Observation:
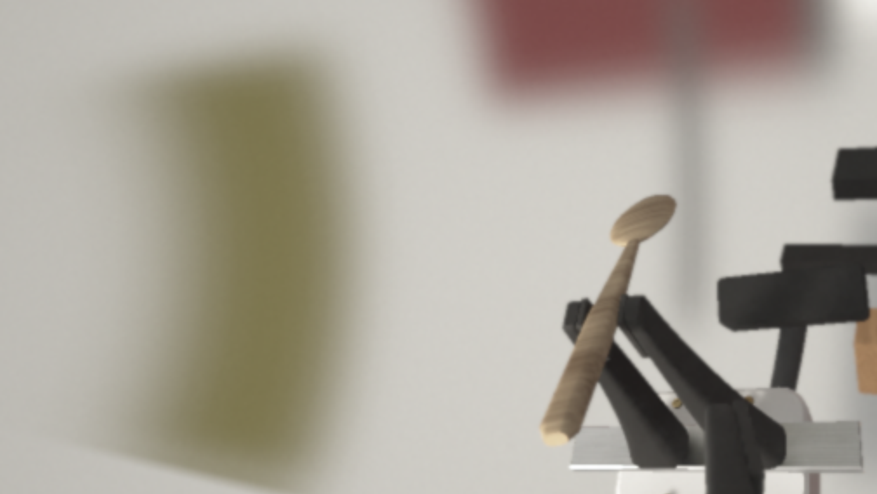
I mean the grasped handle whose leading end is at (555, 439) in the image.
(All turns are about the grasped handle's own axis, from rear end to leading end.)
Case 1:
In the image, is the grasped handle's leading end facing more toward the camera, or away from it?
Toward
